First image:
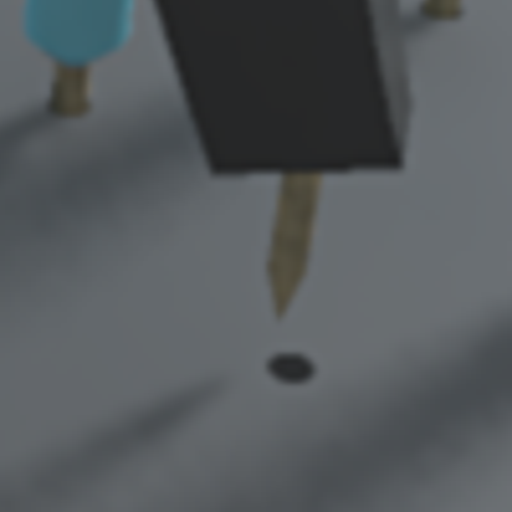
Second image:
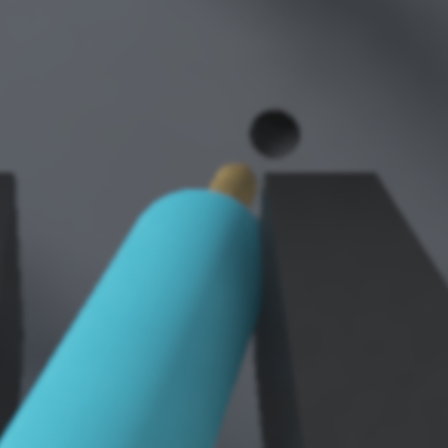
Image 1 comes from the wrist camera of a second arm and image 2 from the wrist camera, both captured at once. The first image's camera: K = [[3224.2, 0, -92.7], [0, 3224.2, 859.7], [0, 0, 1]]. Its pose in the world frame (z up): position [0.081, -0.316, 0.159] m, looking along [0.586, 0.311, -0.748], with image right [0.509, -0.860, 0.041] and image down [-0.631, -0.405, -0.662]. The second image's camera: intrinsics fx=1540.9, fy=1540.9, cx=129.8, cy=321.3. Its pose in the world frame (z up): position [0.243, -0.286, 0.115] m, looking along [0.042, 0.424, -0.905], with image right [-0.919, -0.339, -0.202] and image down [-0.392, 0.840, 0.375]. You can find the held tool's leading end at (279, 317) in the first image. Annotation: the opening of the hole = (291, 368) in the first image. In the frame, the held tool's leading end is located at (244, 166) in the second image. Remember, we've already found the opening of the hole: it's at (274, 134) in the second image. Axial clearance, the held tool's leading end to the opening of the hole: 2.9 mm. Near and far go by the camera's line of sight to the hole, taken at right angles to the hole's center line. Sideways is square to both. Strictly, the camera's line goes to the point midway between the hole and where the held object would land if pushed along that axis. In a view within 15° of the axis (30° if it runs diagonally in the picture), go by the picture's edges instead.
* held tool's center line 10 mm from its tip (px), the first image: (298, 196)
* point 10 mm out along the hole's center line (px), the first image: (311, 249)
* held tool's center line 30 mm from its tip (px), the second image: (156, 353)
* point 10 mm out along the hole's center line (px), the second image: (254, 179)
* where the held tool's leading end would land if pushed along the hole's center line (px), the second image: (250, 153)
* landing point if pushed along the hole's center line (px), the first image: (273, 351)

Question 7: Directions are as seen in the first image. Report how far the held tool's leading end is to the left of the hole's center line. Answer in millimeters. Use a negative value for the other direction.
1.4

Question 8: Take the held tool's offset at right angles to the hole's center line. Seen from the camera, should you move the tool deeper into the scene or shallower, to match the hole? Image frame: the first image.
Shallower

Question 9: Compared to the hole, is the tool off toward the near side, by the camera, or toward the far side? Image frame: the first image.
Toward the far side, 1.5 mm.
